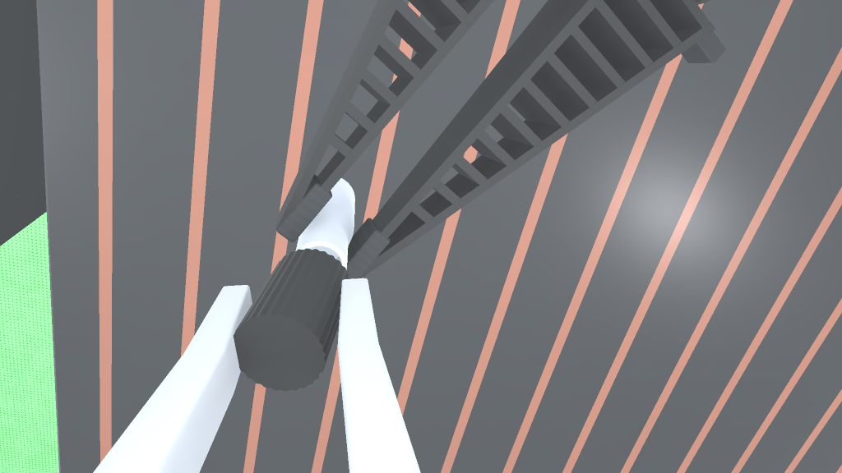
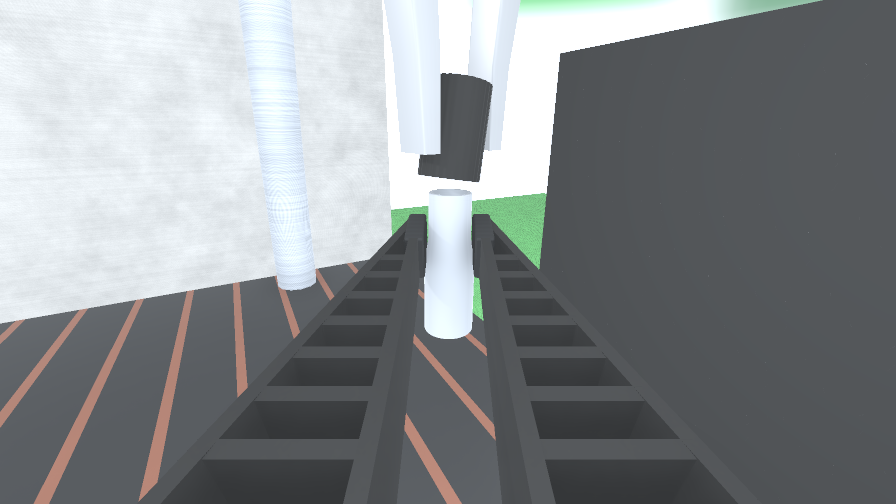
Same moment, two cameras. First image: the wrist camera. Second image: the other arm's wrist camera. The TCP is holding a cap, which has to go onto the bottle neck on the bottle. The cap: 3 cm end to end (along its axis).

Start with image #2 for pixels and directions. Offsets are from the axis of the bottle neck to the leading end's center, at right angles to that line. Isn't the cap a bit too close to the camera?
No
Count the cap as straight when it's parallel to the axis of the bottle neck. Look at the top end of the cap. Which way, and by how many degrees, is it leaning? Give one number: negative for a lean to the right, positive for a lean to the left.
-6.3°
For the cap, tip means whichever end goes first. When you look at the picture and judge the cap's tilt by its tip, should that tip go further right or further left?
The tip should go further right.
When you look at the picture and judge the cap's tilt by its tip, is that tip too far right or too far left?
The tip is too far left.
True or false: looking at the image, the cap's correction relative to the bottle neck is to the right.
True
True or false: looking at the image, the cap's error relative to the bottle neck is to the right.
False
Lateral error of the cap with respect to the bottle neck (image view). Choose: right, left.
Left
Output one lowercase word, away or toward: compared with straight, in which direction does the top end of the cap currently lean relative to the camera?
away
